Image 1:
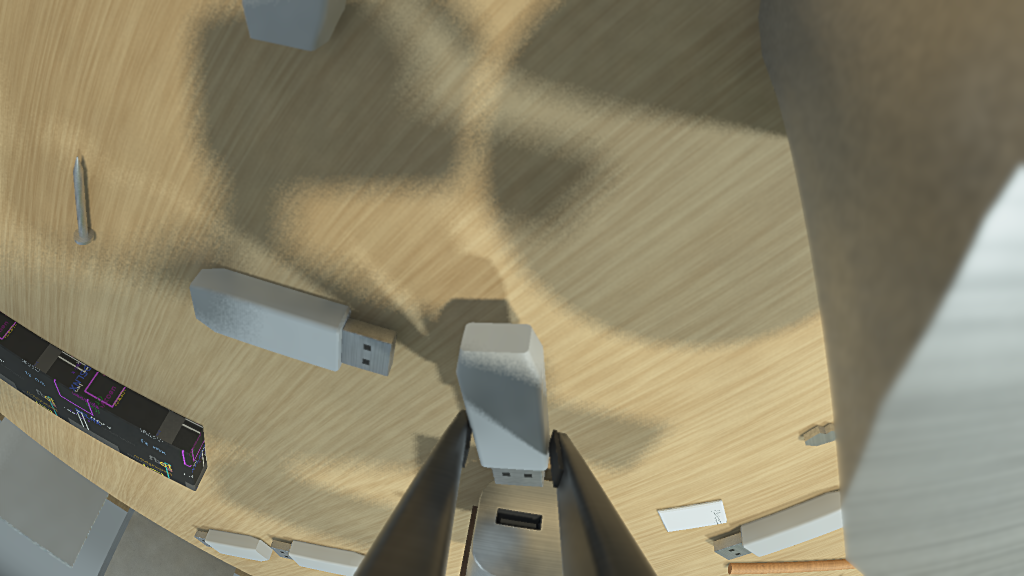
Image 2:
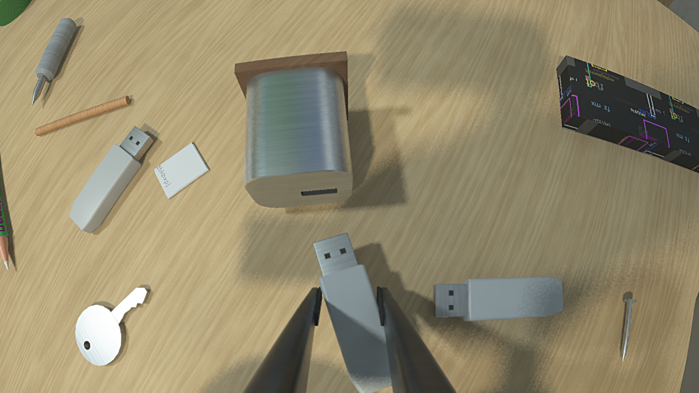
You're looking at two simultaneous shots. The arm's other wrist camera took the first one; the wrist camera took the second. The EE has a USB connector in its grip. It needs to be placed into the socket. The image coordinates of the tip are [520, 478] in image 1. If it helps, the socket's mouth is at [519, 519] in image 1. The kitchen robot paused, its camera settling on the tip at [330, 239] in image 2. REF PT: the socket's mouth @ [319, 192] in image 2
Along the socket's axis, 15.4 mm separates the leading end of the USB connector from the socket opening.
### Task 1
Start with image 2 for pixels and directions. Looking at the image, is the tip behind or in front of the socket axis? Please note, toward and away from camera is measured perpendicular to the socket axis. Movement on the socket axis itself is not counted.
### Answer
behind
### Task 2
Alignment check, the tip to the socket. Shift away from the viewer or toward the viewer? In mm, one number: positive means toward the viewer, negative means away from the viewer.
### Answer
4.1
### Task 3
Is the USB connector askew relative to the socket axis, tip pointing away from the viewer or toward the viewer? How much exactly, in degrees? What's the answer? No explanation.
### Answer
away, 2°
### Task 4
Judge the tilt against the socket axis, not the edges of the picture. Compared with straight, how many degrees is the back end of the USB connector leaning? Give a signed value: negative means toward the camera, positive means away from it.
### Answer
-2°
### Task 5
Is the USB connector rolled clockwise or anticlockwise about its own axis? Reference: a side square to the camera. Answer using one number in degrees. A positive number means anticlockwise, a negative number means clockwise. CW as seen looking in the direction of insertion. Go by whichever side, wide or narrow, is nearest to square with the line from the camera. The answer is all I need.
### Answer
-1
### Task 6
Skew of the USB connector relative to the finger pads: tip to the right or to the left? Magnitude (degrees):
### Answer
left, 18°
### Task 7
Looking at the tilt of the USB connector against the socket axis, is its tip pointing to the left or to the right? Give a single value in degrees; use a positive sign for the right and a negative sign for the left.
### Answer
-12
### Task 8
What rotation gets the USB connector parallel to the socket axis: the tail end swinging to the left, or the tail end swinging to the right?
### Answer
left
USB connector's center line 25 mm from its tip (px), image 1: [510, 422]
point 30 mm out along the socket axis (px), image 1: [537, 464]
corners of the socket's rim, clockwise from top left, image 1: [497, 507], [542, 515], [540, 530], [495, 523]
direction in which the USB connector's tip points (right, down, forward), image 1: [0.09, 0.74, 0.66]
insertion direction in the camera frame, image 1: [-0.12, 0.74, 0.66]
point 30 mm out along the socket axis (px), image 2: [326, 281]
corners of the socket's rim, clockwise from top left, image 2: [300, 191], [337, 188], [337, 192], [301, 196]
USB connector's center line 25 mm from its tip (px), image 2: [353, 310]
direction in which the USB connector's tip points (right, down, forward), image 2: [-0.31, -0.89, 0.34]
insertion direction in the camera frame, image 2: [-0.10, -0.94, 0.32]
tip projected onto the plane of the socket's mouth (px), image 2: [326, 195]
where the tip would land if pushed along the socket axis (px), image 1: [512, 504]
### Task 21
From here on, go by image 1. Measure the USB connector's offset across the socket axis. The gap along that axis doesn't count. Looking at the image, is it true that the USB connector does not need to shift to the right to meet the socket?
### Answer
No
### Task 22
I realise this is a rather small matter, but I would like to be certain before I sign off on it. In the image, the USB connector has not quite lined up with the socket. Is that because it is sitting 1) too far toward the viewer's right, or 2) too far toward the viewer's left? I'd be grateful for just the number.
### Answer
2
